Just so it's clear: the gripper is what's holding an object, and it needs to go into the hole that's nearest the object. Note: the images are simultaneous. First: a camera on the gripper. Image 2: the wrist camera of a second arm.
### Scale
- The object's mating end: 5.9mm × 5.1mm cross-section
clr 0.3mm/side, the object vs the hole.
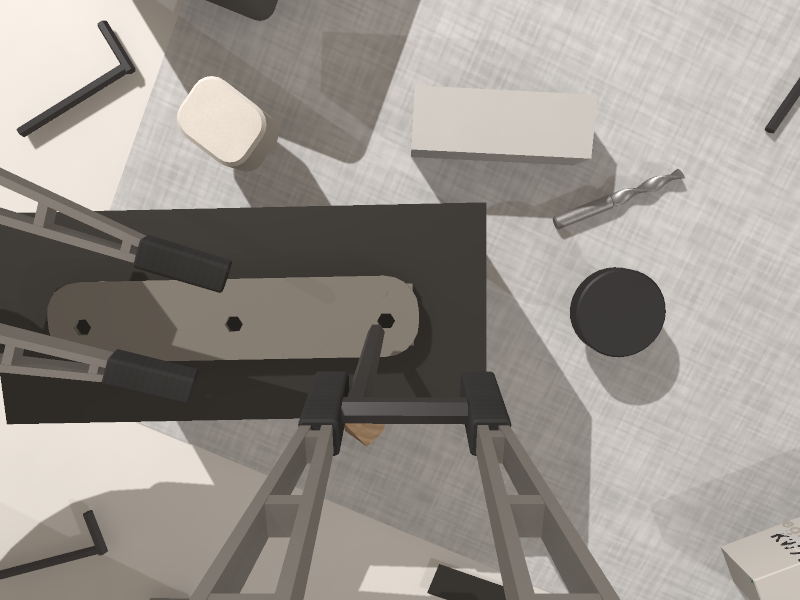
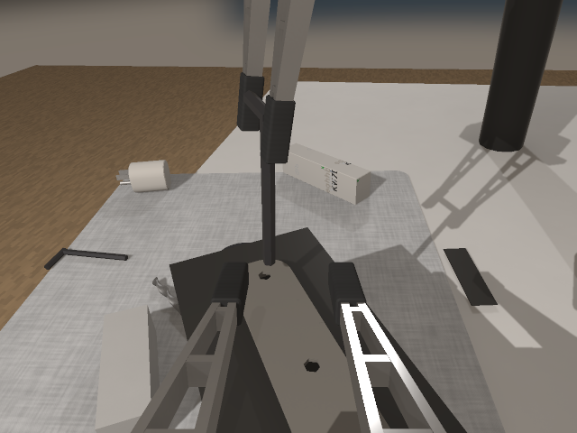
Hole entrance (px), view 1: (386, 321)
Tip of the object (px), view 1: (376, 331)
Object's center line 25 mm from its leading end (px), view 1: (371, 352)
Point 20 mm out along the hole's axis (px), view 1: (383, 331)
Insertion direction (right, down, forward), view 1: [0.00, -0.15, 0.99]
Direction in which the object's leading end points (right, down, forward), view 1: [0.01, -0.21, 0.98]
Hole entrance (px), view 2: (264, 275)
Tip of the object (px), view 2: (269, 262)
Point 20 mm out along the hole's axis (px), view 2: (261, 242)
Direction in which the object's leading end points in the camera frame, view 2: [-0.01, 0.84, 0.54]
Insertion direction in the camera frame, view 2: [0.05, 0.83, 0.55]
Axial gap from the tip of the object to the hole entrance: 9.5 mm
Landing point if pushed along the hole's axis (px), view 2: (270, 278)
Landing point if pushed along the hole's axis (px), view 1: (377, 326)

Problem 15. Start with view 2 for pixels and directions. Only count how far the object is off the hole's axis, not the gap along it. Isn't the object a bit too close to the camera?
Yes

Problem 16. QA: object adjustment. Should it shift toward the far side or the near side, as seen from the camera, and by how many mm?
Far side, 2.4 mm

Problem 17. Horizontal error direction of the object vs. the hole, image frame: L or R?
R

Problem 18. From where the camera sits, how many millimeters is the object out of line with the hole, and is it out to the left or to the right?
2.7 mm, to the right

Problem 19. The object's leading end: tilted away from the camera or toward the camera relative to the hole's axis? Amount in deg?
0 degrees

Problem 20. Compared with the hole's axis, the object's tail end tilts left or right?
Right
